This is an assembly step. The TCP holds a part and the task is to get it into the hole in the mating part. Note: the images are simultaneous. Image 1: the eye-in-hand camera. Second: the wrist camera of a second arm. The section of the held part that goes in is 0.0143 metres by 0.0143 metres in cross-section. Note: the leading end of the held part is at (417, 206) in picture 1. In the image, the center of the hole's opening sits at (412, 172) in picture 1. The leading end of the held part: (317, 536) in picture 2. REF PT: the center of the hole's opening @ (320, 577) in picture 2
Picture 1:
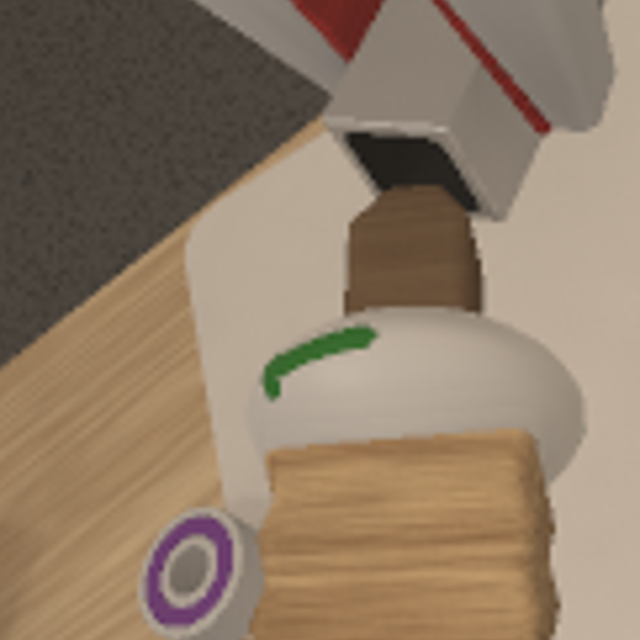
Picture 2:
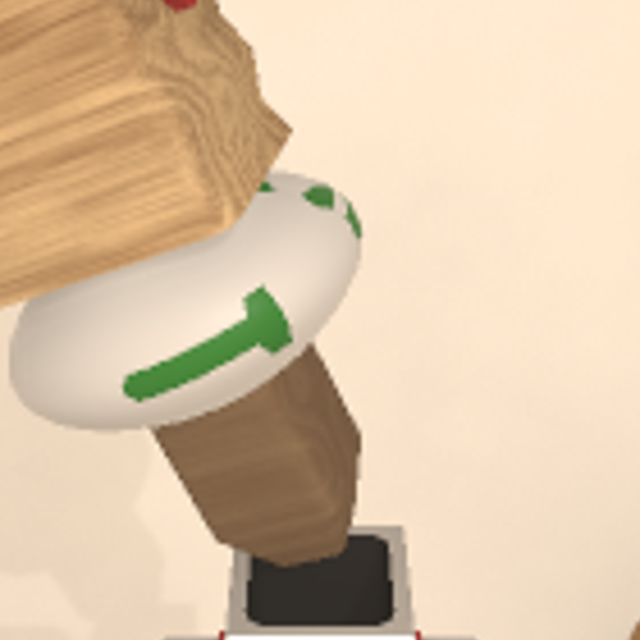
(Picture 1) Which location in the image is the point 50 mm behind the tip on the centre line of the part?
(413, 594)
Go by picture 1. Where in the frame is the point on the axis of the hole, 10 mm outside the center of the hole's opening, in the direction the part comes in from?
(378, 239)
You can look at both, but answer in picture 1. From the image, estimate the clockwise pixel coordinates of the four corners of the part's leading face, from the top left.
(381, 190), (442, 183), (452, 222), (392, 228)
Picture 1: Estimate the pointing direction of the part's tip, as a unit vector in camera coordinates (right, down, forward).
[0.03, -0.74, 0.67]
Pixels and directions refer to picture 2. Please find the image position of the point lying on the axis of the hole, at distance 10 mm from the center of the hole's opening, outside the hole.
(320, 494)
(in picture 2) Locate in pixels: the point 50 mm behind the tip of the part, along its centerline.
(84, 114)
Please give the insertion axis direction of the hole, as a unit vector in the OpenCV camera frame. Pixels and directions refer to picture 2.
[0.00, 0.93, 0.37]
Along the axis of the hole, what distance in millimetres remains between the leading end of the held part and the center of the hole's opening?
2.5 mm
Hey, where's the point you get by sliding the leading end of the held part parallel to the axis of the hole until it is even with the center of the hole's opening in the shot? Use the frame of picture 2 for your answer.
(317, 556)
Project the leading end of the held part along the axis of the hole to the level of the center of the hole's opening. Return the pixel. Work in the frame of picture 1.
(425, 190)
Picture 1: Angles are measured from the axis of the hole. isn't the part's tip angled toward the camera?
no
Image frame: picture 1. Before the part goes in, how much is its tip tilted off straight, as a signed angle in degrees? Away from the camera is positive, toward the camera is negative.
+16°
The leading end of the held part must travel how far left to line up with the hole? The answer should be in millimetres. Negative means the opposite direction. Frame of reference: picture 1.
+2.4
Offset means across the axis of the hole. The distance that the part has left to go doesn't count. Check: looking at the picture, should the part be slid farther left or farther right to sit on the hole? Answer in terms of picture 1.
Farther left
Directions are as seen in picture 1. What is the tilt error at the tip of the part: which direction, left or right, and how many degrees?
Left, 19°
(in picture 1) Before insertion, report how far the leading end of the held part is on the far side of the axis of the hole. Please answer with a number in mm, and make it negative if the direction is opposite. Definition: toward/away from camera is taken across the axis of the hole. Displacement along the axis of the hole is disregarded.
+2.6
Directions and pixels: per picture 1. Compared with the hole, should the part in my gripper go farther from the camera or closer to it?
It should go closer to the camera.
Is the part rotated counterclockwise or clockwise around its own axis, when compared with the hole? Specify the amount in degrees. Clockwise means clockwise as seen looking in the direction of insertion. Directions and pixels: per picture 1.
Clockwise, 13°
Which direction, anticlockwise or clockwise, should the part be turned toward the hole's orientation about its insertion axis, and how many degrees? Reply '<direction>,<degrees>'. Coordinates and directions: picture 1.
anticlockwise,13
